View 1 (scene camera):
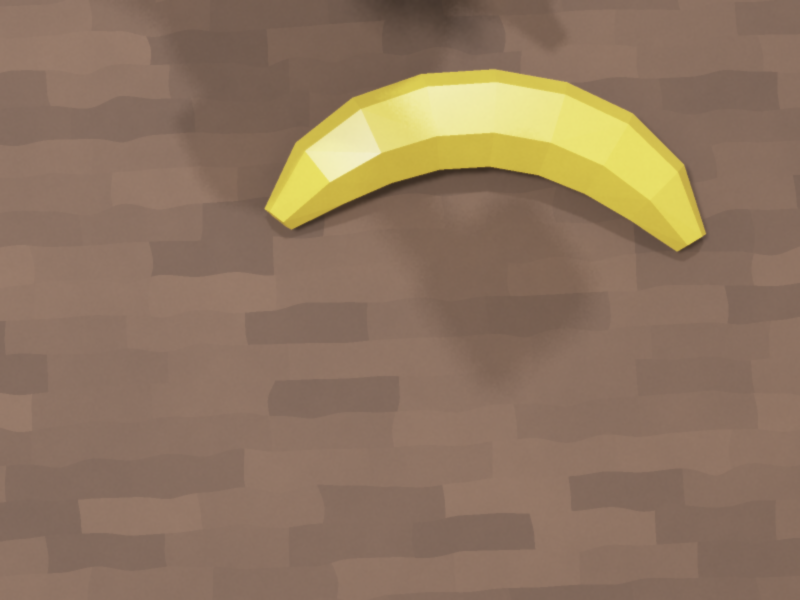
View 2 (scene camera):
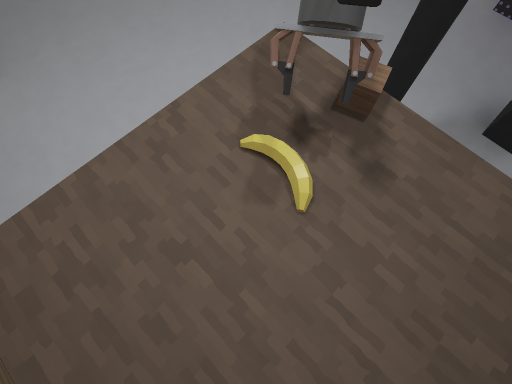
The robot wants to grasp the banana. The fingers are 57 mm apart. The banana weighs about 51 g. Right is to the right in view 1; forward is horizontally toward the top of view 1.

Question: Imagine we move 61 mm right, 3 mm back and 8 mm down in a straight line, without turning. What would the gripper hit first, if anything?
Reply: Nothing
